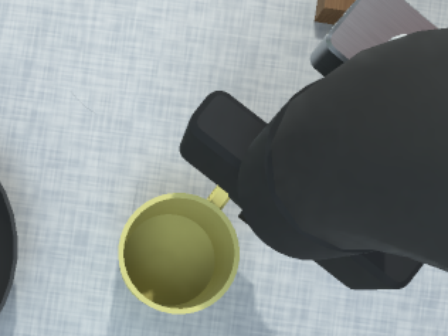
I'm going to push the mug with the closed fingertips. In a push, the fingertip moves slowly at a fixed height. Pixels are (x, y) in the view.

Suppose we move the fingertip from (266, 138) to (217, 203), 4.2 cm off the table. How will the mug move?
It slides along with almost no turn.
